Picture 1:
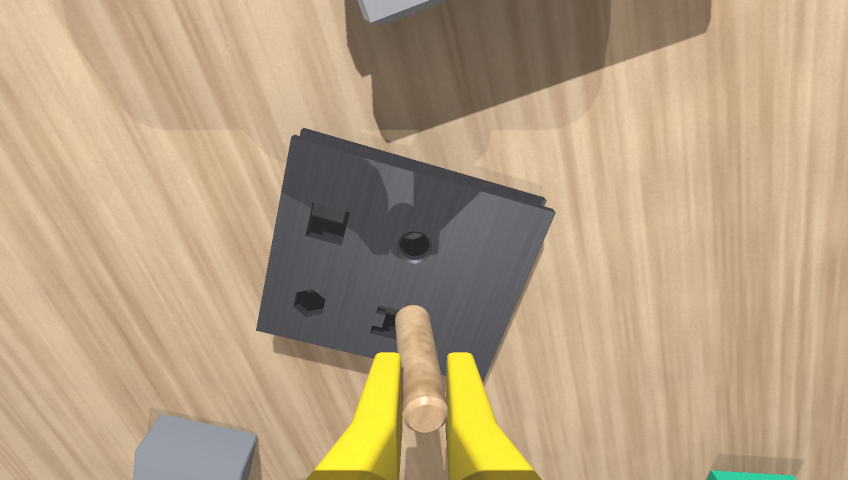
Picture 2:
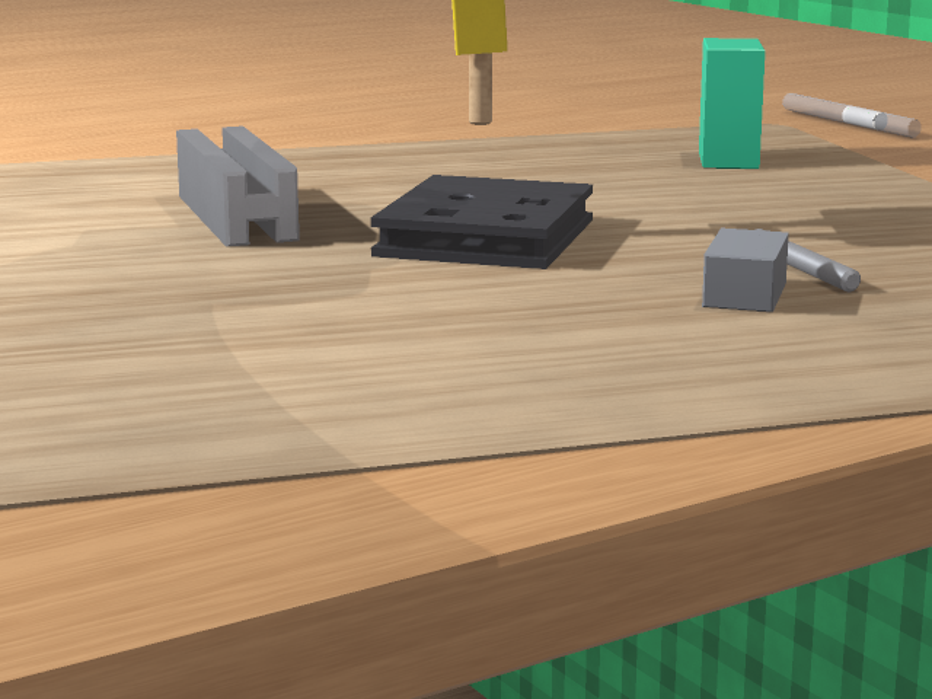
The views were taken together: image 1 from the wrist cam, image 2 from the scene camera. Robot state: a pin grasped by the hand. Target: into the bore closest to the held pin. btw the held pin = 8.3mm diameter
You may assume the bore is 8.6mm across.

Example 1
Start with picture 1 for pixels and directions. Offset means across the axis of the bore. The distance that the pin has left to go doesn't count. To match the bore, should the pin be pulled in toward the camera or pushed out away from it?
Pulled in
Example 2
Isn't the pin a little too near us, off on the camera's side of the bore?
No
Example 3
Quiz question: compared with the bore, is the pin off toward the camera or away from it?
Away from it
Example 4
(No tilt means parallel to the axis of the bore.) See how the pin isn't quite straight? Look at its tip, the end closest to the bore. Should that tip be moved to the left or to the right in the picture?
Right
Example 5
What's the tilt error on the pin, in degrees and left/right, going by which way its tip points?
5.8° left
